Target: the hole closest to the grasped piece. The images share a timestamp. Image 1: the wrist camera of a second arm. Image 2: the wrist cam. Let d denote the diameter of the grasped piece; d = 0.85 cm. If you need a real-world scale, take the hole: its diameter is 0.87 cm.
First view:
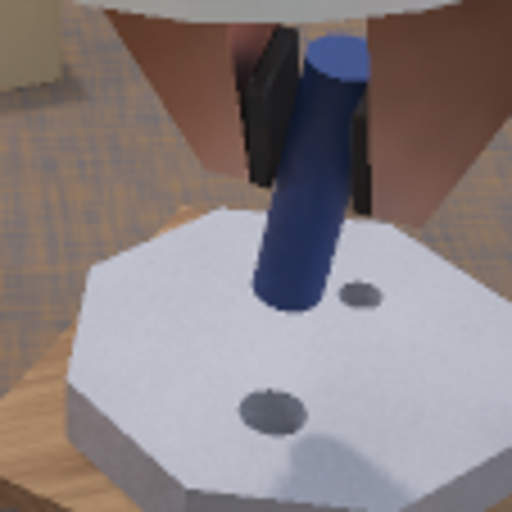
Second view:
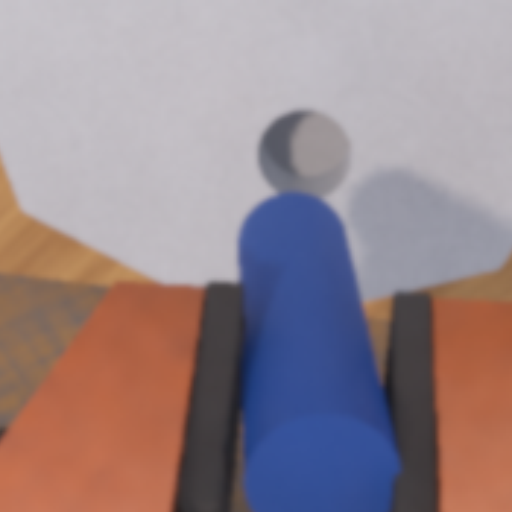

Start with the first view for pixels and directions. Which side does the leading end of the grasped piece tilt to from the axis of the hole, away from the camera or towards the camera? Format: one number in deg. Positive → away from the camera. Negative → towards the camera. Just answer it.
3
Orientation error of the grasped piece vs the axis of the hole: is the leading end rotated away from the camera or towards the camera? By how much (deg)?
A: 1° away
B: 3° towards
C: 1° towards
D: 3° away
D
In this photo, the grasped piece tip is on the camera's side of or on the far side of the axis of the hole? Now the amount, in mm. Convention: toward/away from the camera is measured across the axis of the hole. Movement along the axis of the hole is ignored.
Camera's side, 0.5 mm
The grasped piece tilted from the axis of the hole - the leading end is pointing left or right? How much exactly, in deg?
Left, 5°
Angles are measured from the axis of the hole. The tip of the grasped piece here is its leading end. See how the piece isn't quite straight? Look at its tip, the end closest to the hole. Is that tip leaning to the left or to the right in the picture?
Left
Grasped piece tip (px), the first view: (287, 288)
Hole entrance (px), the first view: (273, 412)
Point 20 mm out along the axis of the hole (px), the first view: (290, 290)
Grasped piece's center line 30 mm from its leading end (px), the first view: (340, 80)
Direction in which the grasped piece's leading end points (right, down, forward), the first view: [-0.01, 0.71, 0.70]
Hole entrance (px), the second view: (304, 156)
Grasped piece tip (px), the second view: (292, 243)
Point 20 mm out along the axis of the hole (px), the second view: (296, 234)
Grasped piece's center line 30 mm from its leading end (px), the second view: (319, 452)
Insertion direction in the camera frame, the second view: [0.04, -0.41, 0.91]
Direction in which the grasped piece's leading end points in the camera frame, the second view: [-0.05, -0.44, 0.90]
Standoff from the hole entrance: 20.6 mm
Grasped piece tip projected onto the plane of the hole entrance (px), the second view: (301, 161)
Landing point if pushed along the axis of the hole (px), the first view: (269, 414)
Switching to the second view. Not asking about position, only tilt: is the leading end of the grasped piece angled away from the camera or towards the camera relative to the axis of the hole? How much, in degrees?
Towards, 1°
